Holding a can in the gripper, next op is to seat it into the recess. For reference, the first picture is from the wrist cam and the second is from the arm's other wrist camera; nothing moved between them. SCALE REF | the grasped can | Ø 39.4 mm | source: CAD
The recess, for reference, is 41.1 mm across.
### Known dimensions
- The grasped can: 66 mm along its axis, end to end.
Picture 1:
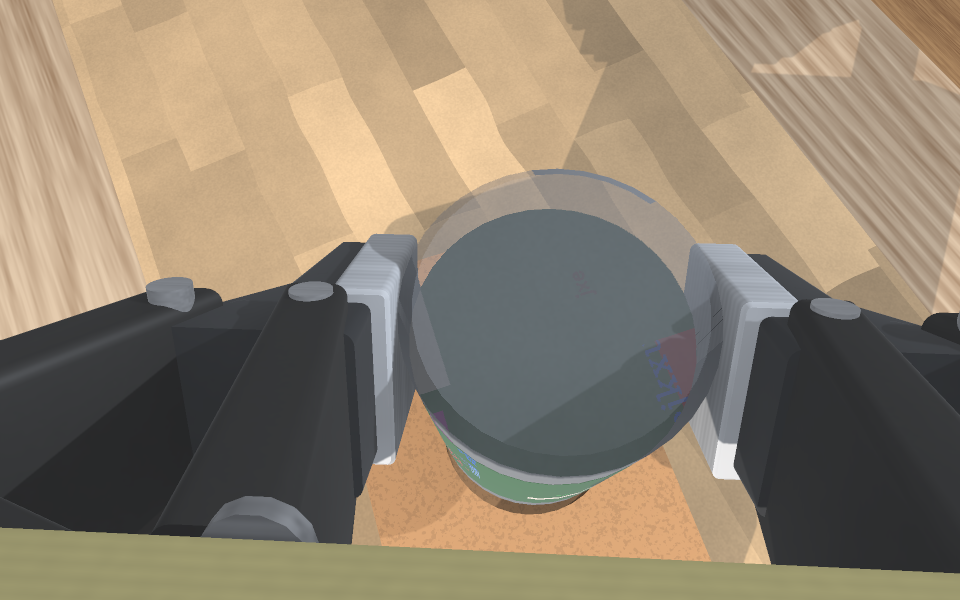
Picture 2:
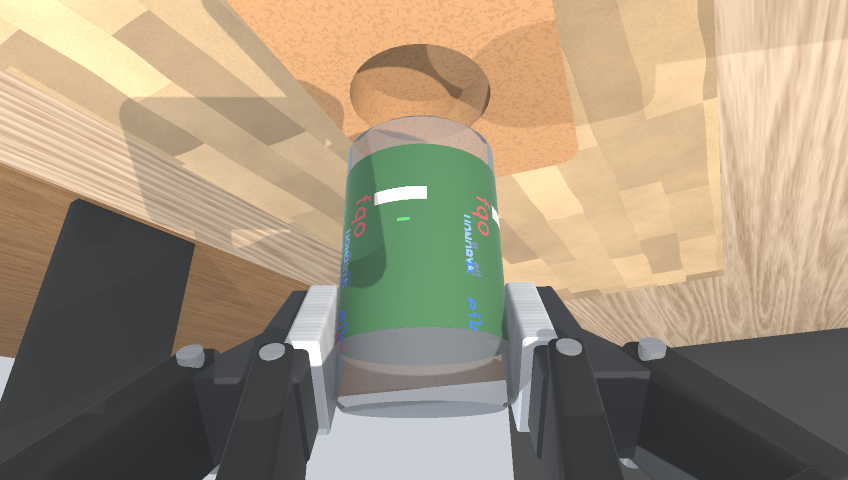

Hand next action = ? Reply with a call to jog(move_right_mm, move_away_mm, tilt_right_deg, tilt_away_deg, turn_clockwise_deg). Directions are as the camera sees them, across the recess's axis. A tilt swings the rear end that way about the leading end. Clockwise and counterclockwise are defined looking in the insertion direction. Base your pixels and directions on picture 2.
jog(0.0, -0.2, 0, 0, 0)

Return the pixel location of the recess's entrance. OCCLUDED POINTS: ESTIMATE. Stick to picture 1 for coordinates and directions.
[528, 425]

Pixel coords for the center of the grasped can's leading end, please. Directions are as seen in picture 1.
[532, 408]

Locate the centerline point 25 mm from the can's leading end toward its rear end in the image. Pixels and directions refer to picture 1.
[539, 382]

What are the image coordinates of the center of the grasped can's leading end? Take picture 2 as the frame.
[420, 157]

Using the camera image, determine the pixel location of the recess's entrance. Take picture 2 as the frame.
[420, 98]

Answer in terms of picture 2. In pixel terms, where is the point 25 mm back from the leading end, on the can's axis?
[421, 239]

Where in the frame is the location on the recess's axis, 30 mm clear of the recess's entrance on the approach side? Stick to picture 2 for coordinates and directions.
[420, 186]

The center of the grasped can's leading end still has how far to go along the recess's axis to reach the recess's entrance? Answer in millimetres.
20.5 mm

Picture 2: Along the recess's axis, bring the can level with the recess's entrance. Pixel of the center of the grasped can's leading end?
[420, 99]

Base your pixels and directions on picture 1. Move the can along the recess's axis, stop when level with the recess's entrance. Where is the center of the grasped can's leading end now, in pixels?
[528, 424]

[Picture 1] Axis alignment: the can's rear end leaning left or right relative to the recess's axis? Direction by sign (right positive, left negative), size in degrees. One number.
0

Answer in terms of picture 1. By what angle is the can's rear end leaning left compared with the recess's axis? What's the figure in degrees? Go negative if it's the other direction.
0
